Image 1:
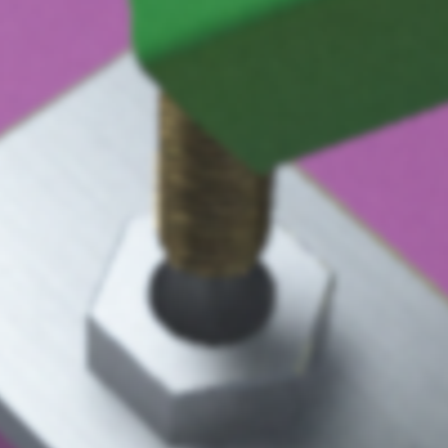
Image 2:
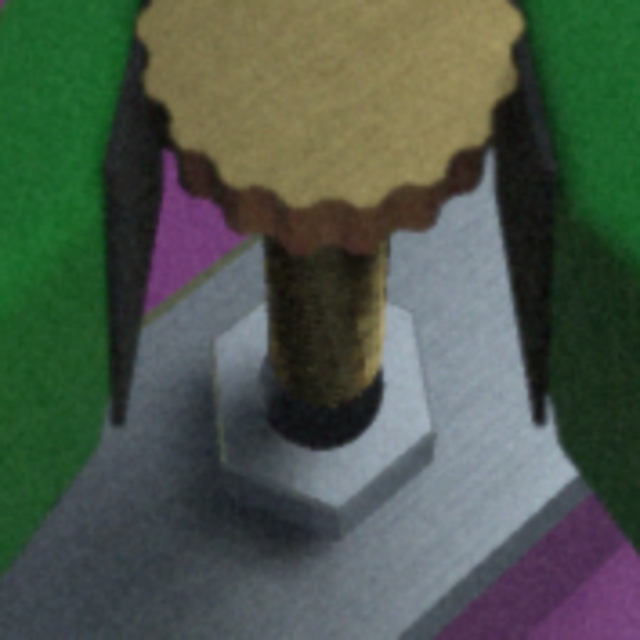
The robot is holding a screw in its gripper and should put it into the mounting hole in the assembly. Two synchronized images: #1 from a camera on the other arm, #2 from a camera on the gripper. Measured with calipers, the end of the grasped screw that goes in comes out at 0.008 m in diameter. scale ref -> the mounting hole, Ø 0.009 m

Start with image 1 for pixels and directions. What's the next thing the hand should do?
It's lined up and straight, so guide it straight in.
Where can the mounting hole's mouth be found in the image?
[212, 292]
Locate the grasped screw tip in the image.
[213, 232]
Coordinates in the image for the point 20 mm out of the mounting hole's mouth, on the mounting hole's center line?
[221, 111]
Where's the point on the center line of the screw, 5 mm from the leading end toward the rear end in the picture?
[215, 187]
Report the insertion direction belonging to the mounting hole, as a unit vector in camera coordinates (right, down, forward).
[-0.10, 0.66, 0.74]
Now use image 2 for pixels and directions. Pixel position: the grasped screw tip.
[325, 349]
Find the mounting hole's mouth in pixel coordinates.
[321, 384]
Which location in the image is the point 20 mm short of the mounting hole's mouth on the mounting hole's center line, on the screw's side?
[320, 273]
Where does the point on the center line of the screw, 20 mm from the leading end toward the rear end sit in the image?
[326, 227]
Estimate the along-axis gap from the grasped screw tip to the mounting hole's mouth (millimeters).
7
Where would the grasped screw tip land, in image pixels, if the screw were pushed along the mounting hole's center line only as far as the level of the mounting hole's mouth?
[325, 383]
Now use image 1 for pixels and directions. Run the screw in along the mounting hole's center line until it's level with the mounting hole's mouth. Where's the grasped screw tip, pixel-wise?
[210, 289]
